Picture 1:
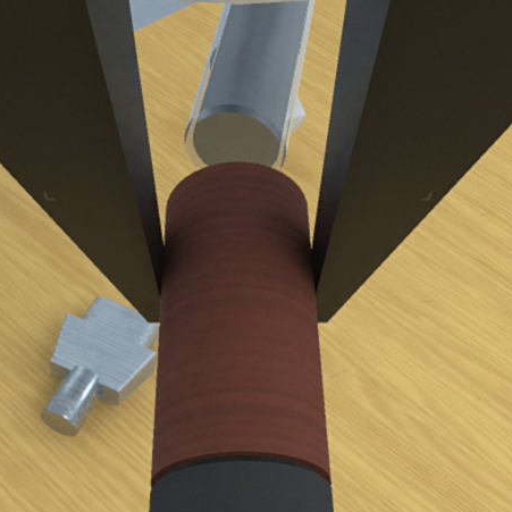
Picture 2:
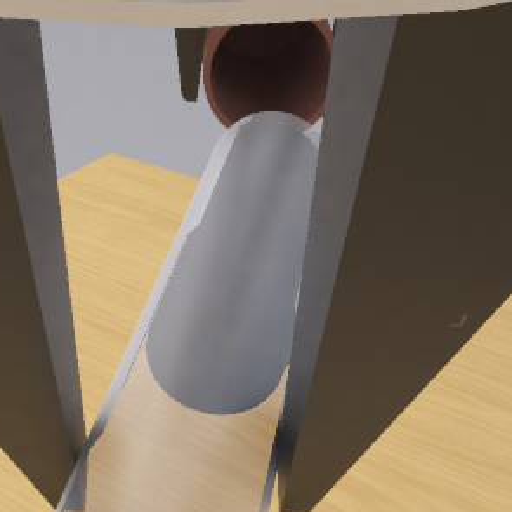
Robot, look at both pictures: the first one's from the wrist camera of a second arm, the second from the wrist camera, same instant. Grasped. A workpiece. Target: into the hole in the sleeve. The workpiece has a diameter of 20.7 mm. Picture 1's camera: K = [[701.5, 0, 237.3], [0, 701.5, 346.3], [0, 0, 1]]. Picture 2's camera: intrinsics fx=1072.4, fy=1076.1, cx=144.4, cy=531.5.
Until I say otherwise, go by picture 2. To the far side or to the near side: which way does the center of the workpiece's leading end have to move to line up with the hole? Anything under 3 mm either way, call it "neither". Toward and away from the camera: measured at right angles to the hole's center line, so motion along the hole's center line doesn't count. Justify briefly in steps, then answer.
Picture 2: leading end at (272, 173), hole at (271, 74)
Picture 1: leading end at (234, 151), hole at (236, 214)
Let g be the gap along the axis, d the offset away from picture 2's camera, and s the offset to the right in picture 2
s ≈ -2.5 mm
In picture 2 it looks 14.8 mm out along the axis: 0.3 g + 0.95 d + 0.02 s = 14.8
In picture 1 it looks 12.5 mm out along the axis: 0.74 g - 0.63 d + 0.23 s = 12.5
Solving: g = 24.4 mm, d = 7.9 mm
Answer: near side
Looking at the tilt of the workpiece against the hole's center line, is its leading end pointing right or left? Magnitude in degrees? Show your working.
Leading end at (272, 173)
50 mm back along its center line: (226, 319)
If it were straight, that would be at (294, 321)
The difference has a component of 67.0 px left
At about 7.74 px/mm, that's 67.0 / 7.74 = 8.7 mm
Its tail end leans asin(8.7 / 50) = 10° that way, so its leading end points right
Answer: right, 10°
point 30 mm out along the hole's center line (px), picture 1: (235, 97)
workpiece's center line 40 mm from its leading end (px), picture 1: (262, 33)
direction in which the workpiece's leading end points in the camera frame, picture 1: [-0.16, 0.83, -0.54]
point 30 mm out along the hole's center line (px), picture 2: (282, 134)
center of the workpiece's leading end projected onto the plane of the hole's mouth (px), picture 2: (264, 121)
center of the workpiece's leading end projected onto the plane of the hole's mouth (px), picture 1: (235, 246)
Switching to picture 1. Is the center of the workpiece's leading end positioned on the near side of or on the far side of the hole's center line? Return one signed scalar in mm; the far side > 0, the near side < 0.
8.3
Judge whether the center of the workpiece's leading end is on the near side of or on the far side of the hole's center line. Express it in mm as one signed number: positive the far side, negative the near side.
8.3
